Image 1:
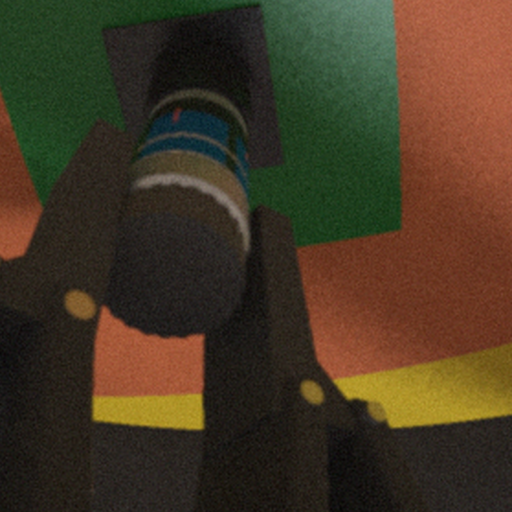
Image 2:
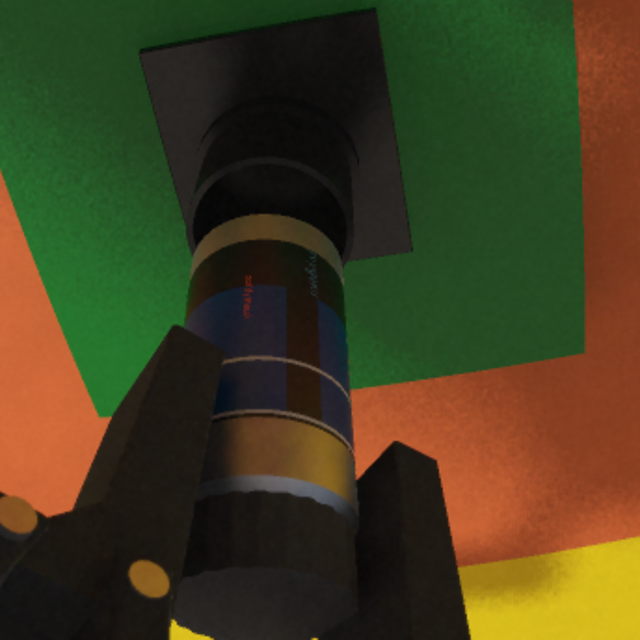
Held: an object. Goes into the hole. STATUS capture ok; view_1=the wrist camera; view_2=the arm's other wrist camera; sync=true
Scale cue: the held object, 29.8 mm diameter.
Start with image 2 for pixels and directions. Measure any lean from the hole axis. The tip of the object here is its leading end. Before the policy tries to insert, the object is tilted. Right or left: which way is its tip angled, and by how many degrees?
Left, 3 degrees

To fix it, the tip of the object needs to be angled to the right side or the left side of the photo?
It needs to be angled to the right side.

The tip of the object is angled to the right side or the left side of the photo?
It is angled to the left side.

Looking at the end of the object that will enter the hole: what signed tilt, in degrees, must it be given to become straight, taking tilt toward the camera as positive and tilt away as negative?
-10°

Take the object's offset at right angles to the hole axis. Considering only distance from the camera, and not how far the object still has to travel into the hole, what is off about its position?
It is too far from the camera
